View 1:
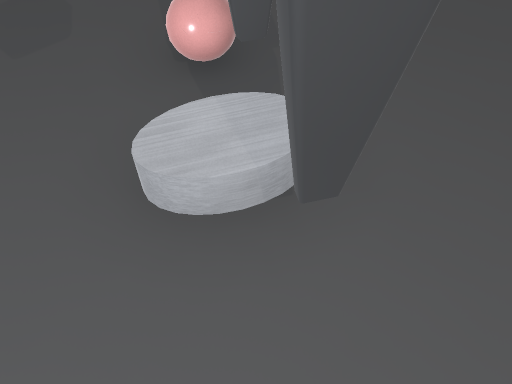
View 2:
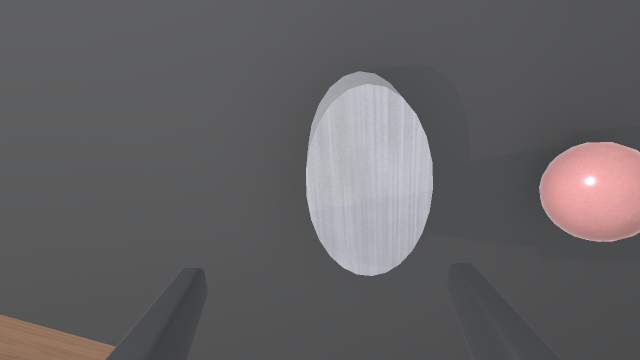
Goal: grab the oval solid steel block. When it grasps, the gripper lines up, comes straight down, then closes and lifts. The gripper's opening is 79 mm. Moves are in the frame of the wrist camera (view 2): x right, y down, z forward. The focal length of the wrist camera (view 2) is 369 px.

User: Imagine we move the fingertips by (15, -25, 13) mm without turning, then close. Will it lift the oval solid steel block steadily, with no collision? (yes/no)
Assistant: no

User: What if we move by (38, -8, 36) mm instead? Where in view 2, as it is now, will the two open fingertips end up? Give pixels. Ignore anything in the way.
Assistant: (322, 238) and (509, 234)
